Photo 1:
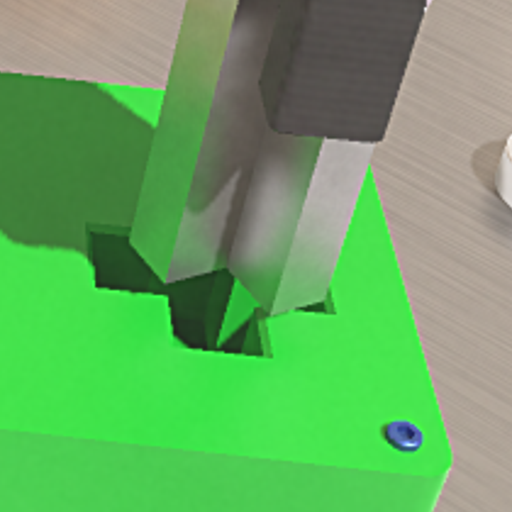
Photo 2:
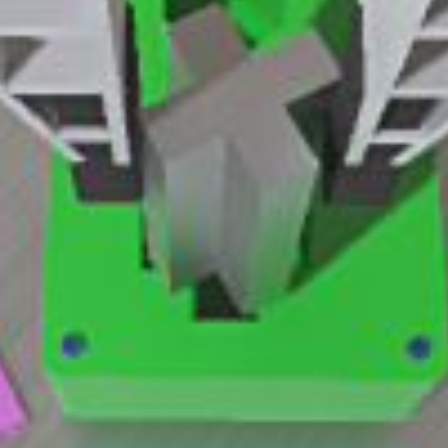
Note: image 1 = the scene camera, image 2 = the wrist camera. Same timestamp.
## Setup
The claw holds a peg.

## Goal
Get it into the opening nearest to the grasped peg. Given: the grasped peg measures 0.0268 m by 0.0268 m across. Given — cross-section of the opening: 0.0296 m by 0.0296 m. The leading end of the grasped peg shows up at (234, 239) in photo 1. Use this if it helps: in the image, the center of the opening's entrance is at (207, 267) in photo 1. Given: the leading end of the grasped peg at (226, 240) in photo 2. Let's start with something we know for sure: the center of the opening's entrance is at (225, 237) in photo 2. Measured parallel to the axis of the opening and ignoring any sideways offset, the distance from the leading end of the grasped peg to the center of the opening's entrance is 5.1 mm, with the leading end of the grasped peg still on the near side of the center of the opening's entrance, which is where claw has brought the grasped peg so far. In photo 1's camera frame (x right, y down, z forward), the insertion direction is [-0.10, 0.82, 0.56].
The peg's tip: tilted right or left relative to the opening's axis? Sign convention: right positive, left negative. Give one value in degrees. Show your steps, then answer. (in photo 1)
Tip at (234, 239)
10 mm back along its center line: (251, 178)
If it were straight, that would be at (251, 178)
The difference has a component of 0.0 px left
At about 8.24 px/mm, that's 0.0 / 8.24 = 0.0 mm
Its tail end leans asin(0.0 / 10) = 0° that way
So: 0
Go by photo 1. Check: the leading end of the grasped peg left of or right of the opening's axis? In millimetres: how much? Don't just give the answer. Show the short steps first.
Tip at (234, 239), opening at (207, 267)
Gap along the axis ≈ 5.1 mm
Pushed straight in, it lands at (225, 269)
Its miss has a component of 17.9 px right
Scale that way ≈ 7.95 px/mm
Offset = 17.9 / 7.95 = 2.3 mm
So: 2.3 mm right
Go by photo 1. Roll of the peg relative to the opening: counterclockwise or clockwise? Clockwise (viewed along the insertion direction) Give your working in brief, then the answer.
Across its tip, its midline runs from (146, 262) to (318, 217)
Matched to the opening, that would run from (129, 227) to (338, 251)
So it's rolled about 29° counterclockwise
So: counterclockwise
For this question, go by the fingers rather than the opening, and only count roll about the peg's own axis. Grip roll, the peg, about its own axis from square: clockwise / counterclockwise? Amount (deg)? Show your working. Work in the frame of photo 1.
Across its tip, its midline runs from (146, 262) to (318, 217)
Square in the fingers, that would run from (129, 227) to (338, 251)
So it's rolled about 29° counterclockwise
So: 29° counterclockwise
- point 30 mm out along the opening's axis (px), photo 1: (259, 79)
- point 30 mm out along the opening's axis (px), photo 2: (231, 176)
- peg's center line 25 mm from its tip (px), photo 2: (231, 189)
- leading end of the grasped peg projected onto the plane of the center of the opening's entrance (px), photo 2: (225, 249)
